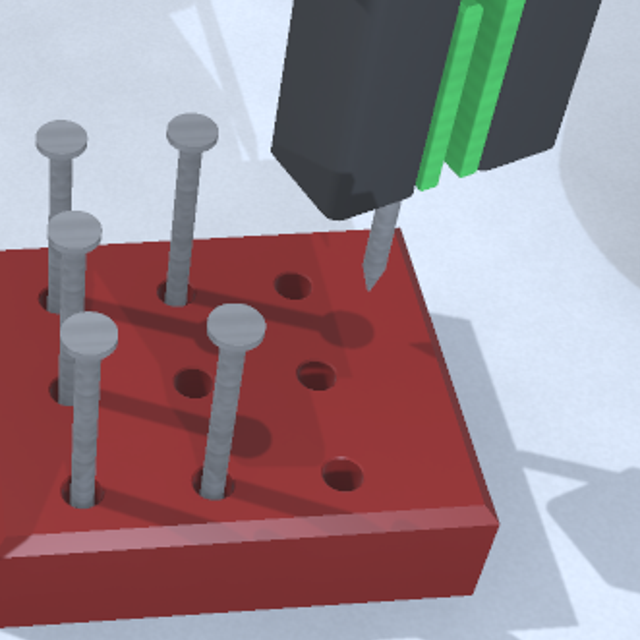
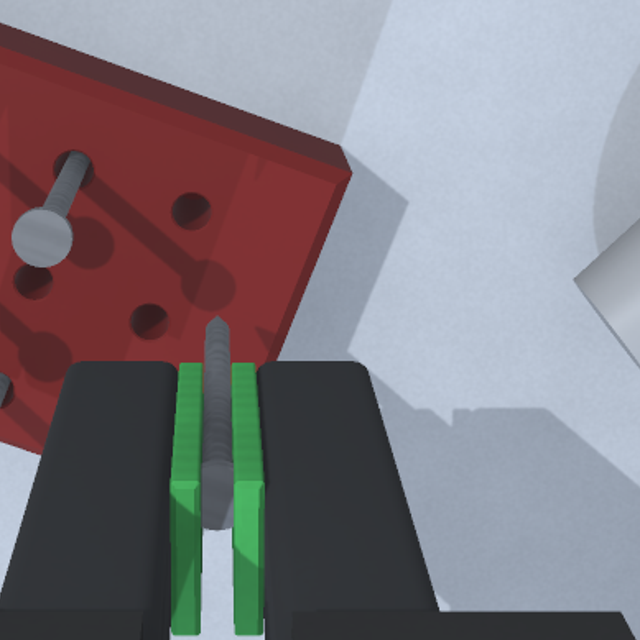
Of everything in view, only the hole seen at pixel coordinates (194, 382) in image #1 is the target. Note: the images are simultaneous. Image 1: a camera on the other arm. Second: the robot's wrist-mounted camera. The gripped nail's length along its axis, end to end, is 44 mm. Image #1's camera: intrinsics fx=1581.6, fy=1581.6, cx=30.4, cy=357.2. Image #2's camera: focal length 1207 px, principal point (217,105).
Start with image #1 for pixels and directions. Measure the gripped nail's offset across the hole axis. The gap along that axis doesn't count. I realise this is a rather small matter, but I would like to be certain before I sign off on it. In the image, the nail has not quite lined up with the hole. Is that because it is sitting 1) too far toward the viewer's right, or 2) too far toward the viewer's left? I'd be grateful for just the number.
1
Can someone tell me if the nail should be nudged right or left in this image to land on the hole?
It should be nudged left.
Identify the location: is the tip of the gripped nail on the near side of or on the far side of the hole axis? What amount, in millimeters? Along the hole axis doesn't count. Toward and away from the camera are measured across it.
14 mm to the far side
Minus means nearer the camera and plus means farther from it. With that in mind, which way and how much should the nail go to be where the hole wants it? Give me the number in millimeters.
-14 mm
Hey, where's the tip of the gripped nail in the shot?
(368,289)
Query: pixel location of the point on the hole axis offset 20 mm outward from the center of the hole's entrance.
(206,275)
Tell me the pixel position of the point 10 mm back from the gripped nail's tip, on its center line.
(381,234)
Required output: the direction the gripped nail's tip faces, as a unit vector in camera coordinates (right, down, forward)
[0.00, 0.66, 0.75]
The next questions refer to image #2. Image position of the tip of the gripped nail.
(217,317)
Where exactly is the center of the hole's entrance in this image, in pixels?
(33,282)
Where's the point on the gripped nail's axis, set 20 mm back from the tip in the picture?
(217,385)
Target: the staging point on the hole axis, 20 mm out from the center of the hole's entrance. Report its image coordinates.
(7,341)
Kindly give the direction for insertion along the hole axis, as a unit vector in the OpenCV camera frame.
[0.00, -0.20, 0.98]
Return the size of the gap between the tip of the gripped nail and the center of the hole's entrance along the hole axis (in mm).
8
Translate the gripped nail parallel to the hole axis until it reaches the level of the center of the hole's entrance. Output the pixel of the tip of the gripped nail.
(217,294)
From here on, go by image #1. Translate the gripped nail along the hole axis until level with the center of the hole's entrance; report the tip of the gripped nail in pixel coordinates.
(358,332)
